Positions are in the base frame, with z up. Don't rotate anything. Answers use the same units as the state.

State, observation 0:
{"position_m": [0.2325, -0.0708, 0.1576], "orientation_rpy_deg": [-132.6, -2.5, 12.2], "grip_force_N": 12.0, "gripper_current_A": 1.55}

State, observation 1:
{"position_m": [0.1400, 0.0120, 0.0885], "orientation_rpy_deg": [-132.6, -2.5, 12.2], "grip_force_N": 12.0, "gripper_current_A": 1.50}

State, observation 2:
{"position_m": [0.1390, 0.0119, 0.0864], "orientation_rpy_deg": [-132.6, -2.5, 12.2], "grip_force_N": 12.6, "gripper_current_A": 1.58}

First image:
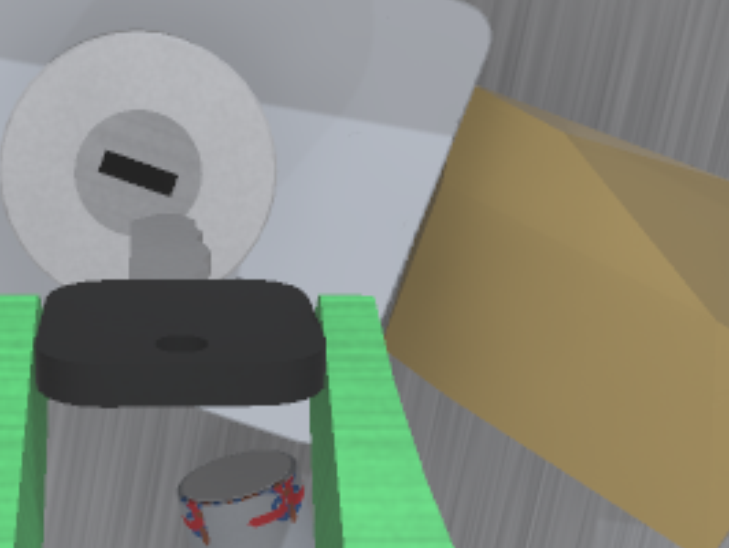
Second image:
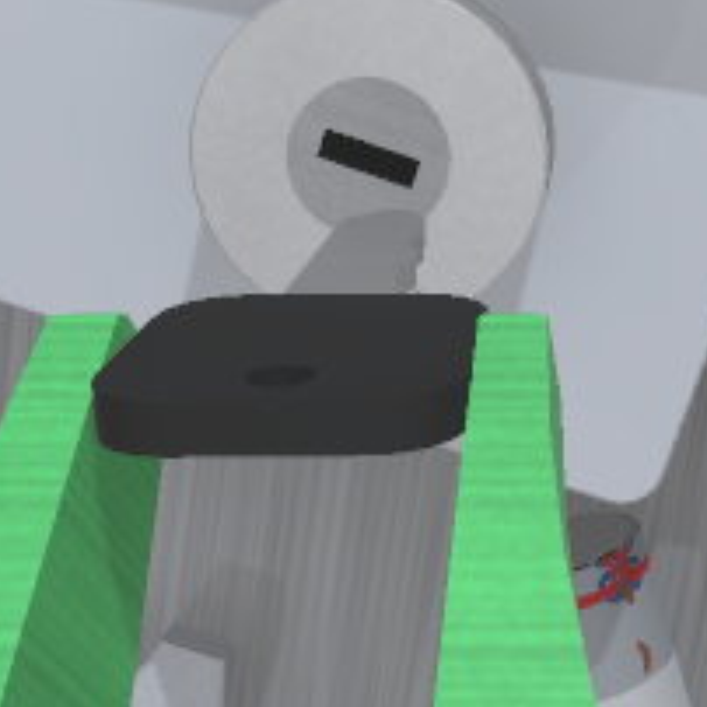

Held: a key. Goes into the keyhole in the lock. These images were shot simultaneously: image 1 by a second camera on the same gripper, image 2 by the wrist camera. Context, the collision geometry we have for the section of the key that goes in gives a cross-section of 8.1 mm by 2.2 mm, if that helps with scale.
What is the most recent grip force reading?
12.6 N
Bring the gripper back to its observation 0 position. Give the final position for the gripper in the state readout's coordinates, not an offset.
[0.2325, -0.0708, 0.1576]
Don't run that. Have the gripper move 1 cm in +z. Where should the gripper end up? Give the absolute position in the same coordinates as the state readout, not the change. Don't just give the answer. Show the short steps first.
Now at [0.1390, 0.0119, 0.0864]
Move by [0.0000, 0.0000, 0.0100]
x: 0.1390 + 0.0000 = 0.1390
y: 0.0119 + 0.0000 = 0.0119
z: 0.0864 + 0.0100 = 0.0964
Answer: [0.1390, 0.0119, 0.0964]
